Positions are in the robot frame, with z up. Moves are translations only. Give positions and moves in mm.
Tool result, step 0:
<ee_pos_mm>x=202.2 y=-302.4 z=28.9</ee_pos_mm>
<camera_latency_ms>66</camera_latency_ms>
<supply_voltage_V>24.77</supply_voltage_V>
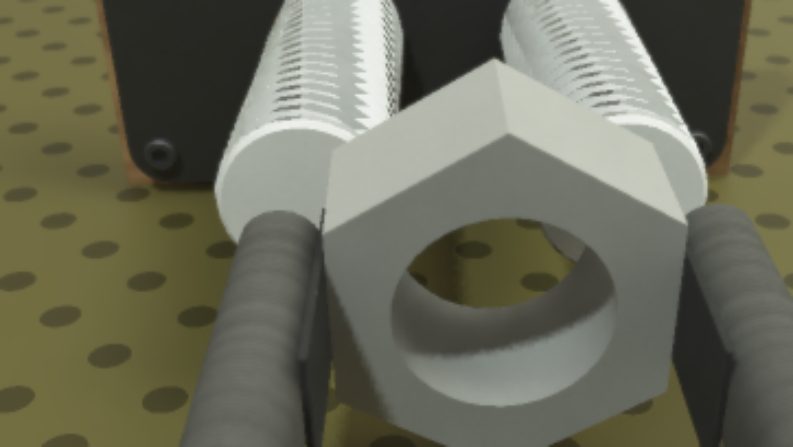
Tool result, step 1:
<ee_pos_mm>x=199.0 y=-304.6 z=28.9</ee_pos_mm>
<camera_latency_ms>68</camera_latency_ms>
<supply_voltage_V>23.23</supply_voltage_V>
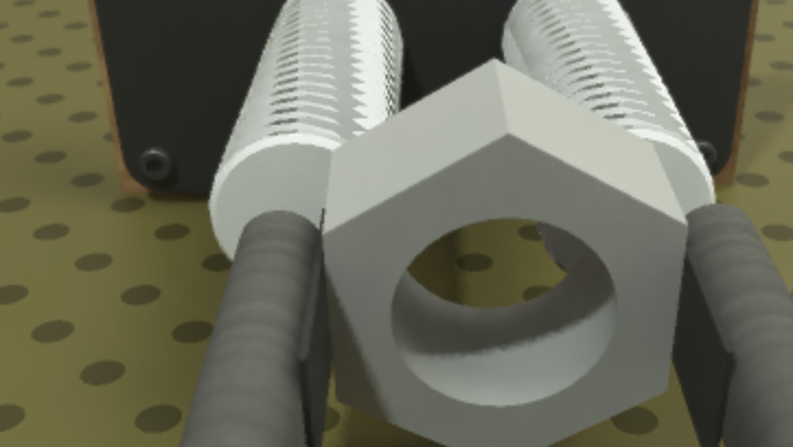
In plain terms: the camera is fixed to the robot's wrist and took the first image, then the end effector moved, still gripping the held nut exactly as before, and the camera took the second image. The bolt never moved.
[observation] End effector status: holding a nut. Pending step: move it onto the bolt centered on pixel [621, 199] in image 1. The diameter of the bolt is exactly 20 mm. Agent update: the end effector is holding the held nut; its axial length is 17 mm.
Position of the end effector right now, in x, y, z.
x=199.0 y=-304.6 z=28.9

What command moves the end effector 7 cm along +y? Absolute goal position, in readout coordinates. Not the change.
x=199.0 y=-234.6 z=28.9

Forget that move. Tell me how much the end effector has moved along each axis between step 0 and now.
x=-3.2 y=-2.2 z=0.0

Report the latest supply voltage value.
23.23 V
